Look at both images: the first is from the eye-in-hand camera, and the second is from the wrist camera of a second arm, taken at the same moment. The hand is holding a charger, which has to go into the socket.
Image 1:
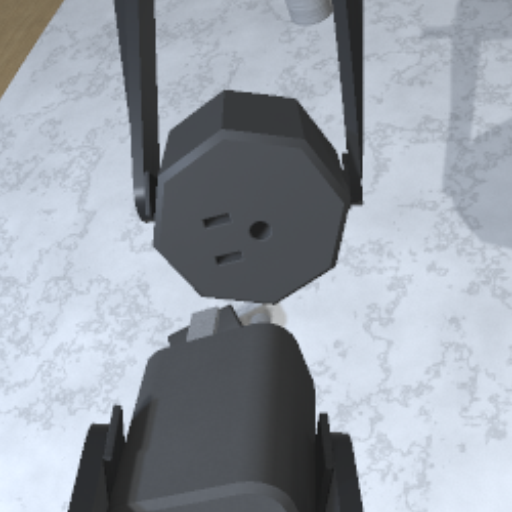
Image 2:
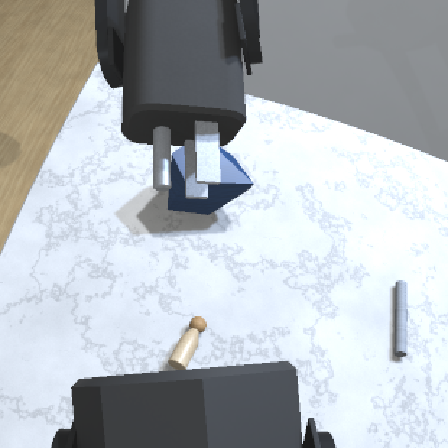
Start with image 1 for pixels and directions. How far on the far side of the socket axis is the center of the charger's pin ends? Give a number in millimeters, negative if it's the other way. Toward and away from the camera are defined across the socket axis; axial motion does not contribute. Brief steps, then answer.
Image 1: leading end at (237, 327), socket at (240, 236)
Image 2: leading end at (183, 190), socket at (197, 369)
Let g be the gap along the axis, d the offset away from image 1's camera, and s the offset to the right in image 1
s ≈ -0.7 mm
In image 1 it looks 20.9 mm out along the axis: 0.48 g + 0.88 d = 20.9
In image 2 it looks 47.9 mm out along the axis: 1.0 g - 0.01 d = 47.9
Solving: g = 47.9 mm, d = -2.4 mm
=> -2.4

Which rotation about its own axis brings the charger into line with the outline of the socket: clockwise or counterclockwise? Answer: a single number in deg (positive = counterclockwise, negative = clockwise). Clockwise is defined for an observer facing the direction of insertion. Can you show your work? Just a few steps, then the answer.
Across its leading end, its midline runs from (204, 336) to (270, 318)
Matched to the socket, that would run from (203, 333) to (271, 320)
So it's rolled about 6° counterclockwise
=> -6

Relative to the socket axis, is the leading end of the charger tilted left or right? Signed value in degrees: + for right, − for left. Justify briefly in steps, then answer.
Leading end at (237, 327)
50 mm back along its center line: (216, 490)
If it were straight, that would be at (235, 491)
The difference has a component of 19.0 px left
At about 5.62 px/mm, that's 19.0 / 5.62 = 3.4 mm
Its back end leans asin(3.4 / 50) = 4° that way, so its leading end points right
=> 4
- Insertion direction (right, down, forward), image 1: [0.02, -0.58, 0.81]
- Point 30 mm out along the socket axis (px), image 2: (188, 256)
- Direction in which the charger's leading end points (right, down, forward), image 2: [0.02, 1.00, -0.04]
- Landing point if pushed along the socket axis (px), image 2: (199, 368)
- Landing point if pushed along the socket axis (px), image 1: (238, 228)
